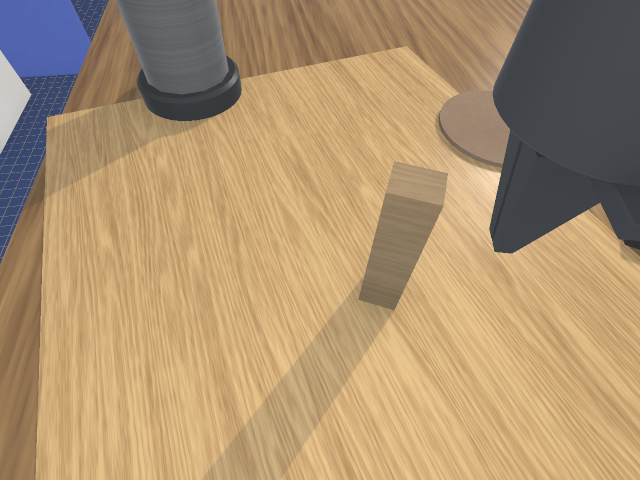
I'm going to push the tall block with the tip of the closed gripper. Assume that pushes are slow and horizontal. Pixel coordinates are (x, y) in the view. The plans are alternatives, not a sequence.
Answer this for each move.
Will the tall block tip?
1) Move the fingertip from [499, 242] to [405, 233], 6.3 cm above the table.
Yes.
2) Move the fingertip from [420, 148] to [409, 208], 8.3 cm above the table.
Yes.
